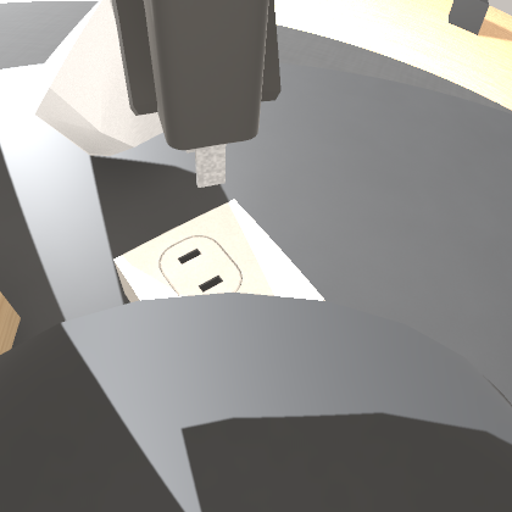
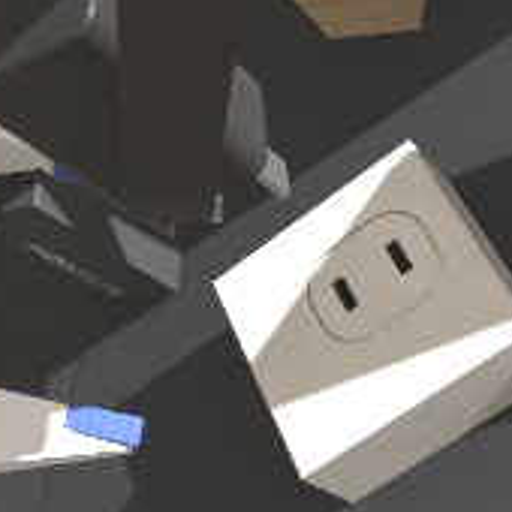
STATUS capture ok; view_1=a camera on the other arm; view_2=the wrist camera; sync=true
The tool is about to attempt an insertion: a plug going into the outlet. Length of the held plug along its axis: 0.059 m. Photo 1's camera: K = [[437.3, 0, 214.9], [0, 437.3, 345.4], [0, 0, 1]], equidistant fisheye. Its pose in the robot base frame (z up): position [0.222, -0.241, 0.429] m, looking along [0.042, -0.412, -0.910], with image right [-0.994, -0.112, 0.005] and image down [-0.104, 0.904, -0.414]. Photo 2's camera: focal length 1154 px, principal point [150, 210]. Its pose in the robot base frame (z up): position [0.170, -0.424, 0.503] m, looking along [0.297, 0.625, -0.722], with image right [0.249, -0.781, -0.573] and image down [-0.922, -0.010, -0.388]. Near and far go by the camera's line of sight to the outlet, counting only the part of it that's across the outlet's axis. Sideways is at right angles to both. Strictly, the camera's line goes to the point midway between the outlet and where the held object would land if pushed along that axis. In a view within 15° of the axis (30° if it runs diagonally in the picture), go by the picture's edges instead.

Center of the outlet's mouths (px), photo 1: [200, 269]
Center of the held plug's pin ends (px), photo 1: [204, 166]
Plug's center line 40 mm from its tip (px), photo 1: [199, 10]
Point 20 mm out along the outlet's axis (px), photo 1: [198, 229]
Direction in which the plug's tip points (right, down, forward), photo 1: [0.01, 0.41, 0.91]
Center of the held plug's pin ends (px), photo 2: [251, 194]
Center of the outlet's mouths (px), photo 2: [371, 275]
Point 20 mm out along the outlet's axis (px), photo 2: [323, 237]
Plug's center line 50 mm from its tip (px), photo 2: [58, 42]
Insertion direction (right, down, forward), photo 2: [0.57, 0.39, 0.72]
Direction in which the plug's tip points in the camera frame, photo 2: [0.58, 0.40, 0.71]
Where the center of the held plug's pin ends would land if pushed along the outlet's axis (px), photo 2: [368, 286]
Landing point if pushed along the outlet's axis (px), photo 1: [206, 270]
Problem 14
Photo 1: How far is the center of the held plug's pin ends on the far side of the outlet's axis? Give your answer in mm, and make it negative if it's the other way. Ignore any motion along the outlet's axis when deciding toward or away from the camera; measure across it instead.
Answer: -0.5
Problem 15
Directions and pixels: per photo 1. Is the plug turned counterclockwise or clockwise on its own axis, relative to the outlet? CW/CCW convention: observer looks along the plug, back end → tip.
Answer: Clockwise
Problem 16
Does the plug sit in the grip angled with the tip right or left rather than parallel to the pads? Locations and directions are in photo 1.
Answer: Right
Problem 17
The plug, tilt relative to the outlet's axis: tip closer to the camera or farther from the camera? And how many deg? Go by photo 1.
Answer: 0°
